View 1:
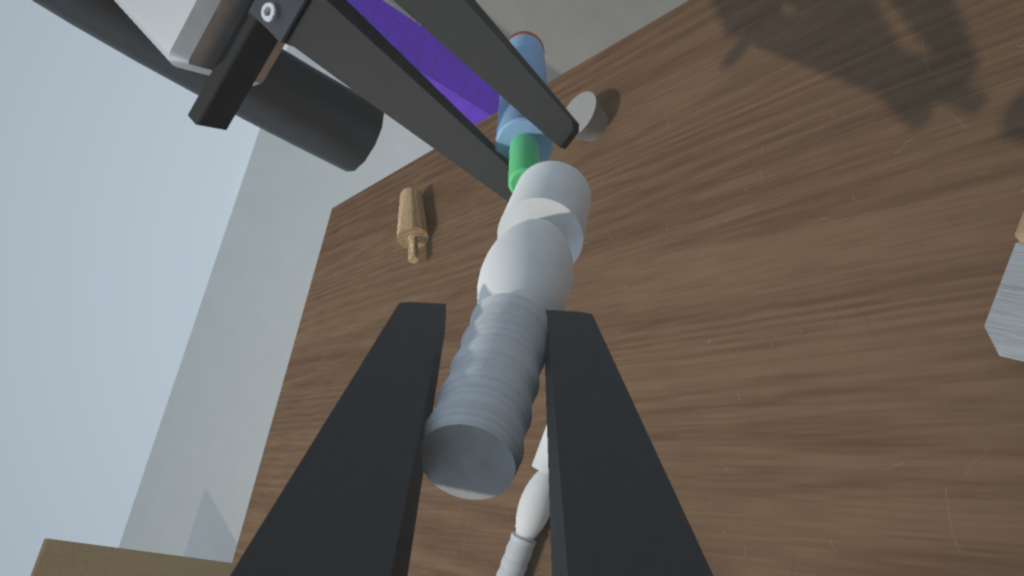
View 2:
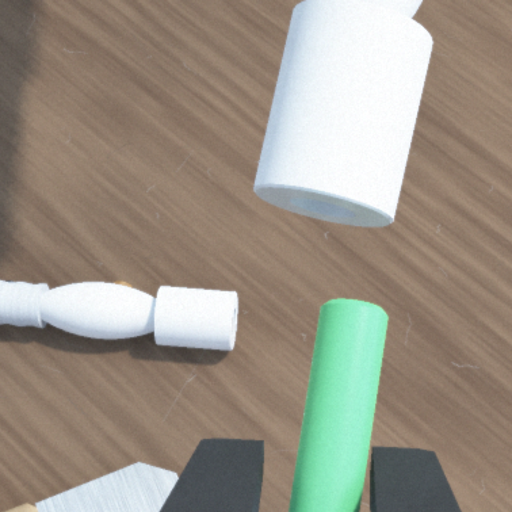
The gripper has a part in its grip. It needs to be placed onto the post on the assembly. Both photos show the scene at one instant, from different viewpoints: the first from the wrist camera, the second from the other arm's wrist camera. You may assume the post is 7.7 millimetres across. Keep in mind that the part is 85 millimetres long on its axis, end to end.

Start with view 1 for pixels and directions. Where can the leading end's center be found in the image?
(553, 196)
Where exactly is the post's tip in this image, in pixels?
(524, 184)
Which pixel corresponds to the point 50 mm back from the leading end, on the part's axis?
(515, 313)
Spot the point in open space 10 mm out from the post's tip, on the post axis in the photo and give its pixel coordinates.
(524, 201)
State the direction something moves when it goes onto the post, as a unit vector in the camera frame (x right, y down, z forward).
[0.01, -0.52, 0.85]
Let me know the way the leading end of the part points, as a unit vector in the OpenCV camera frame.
[0.16, -0.48, 0.86]
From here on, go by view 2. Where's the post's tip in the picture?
(355, 306)
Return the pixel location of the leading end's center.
(322, 208)
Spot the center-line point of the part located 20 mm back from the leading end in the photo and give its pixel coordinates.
(359, 42)
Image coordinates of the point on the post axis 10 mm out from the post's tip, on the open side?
(368, 221)
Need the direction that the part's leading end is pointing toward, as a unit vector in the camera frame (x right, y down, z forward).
[-0.22, 0.98, 0.00]
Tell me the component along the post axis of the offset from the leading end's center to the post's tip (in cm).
1.21 cm
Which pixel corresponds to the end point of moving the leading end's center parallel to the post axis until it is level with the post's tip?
(306, 307)
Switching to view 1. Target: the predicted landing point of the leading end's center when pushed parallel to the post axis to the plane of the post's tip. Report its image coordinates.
(551, 175)
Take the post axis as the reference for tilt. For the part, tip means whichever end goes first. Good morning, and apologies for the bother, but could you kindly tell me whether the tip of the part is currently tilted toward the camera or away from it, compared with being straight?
Away
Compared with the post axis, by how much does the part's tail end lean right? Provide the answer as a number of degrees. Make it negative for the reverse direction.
-9
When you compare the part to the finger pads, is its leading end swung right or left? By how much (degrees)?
right, 9°
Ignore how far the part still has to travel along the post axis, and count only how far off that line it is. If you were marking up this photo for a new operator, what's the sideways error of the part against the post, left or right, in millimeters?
Right, 6.4 mm
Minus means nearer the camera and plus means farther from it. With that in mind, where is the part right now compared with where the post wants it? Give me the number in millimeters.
-1.8 mm
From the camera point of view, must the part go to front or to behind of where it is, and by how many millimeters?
To behind, 1.8 mm
